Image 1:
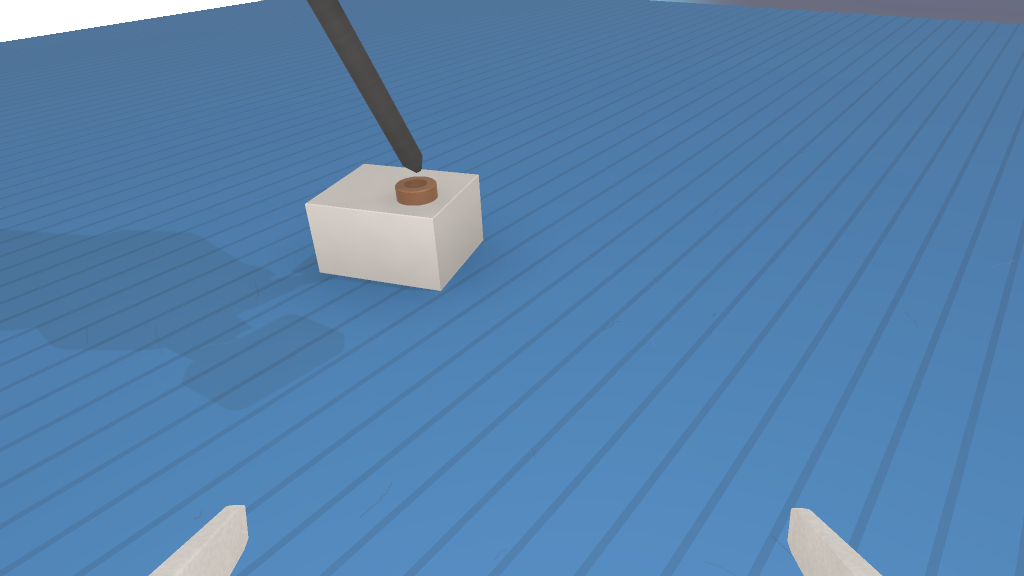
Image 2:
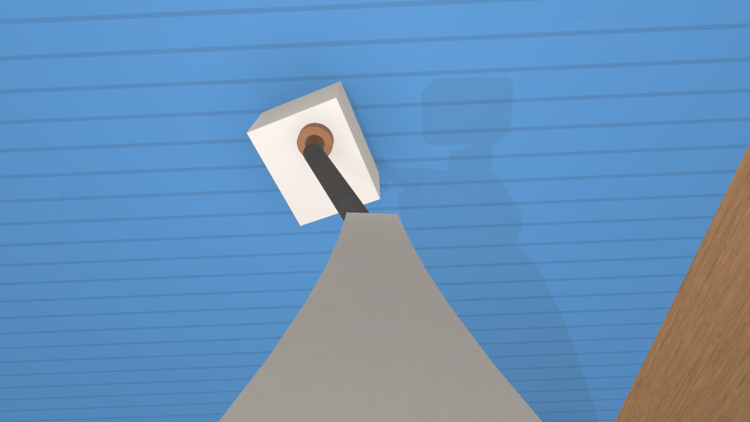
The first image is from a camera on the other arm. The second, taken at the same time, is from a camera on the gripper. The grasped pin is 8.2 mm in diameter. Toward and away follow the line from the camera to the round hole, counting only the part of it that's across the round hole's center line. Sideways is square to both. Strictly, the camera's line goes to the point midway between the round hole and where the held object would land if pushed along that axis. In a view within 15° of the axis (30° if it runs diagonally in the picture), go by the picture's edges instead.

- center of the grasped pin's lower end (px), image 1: (418, 170)
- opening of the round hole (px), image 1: (415, 183)
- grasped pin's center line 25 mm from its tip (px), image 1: (386, 114)
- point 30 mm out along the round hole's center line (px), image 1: (405, 103)
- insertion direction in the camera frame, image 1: [0.03, 0.86, 0.52]
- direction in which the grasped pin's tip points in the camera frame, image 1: [0.32, 0.64, 0.69]
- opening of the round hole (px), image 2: (314, 144)
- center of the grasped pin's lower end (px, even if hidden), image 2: (309, 147)
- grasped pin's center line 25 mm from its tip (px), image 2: (327, 174)
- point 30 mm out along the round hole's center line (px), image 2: (305, 174)
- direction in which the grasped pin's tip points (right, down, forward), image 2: [-0.40, -0.52, 0.75]
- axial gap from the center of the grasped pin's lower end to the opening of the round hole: 4.9 mm
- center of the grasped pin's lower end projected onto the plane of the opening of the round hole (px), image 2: (310, 143)
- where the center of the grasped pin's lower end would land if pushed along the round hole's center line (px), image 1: (419, 182)
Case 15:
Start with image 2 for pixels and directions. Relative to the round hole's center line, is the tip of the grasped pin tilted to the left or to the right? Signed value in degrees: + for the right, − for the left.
-22.5
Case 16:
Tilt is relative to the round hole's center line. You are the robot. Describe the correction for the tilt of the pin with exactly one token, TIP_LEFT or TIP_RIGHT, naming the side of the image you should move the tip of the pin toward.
TIP_RIGHT
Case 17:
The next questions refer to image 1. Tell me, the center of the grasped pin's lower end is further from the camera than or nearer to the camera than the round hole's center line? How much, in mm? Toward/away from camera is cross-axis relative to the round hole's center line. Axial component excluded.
0.7 mm further
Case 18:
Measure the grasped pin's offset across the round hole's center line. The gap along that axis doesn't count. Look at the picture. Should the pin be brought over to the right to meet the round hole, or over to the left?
left
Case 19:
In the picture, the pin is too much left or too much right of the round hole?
Too much right
